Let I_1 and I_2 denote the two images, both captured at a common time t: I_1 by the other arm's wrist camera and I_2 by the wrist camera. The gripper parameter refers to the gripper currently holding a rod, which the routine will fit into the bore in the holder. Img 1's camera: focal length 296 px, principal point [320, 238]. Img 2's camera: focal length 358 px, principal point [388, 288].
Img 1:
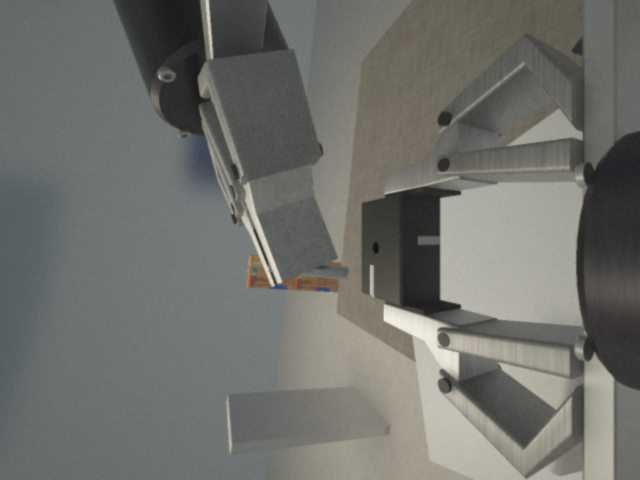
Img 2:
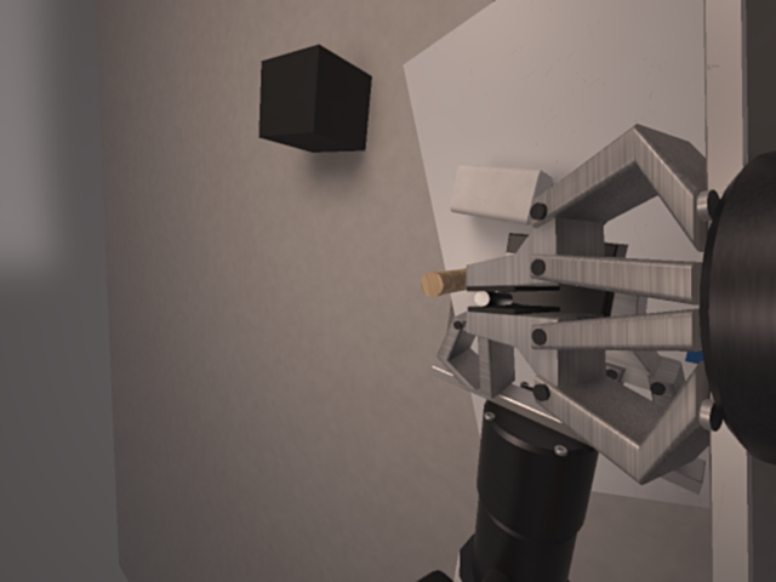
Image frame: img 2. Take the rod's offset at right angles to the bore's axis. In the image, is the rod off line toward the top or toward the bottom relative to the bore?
Toward the bottom
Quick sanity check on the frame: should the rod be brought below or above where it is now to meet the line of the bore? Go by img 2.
Above
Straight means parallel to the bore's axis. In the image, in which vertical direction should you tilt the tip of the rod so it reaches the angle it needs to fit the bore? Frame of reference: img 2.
Up
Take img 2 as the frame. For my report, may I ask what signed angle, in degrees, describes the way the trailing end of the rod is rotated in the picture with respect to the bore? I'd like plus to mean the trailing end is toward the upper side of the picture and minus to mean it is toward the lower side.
+5°
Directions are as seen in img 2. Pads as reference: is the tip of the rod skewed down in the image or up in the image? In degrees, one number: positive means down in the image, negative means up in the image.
2
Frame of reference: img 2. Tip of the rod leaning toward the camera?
No
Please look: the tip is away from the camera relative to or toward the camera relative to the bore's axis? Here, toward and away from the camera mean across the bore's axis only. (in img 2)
away
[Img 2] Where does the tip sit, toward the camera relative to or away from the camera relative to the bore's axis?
away
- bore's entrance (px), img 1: [375, 247]
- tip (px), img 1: [346, 273]
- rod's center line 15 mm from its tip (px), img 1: [307, 269]
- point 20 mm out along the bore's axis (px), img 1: [333, 248]
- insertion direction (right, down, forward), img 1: [0.93, 0.00, 0.36]
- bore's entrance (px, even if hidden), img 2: [552, 271]
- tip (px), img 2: [506, 298]
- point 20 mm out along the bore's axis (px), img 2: [534, 273]
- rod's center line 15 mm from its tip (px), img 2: [494, 298]
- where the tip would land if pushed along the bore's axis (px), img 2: [527, 293]
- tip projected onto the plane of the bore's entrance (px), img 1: [391, 271]
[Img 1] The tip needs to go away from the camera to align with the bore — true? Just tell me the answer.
yes
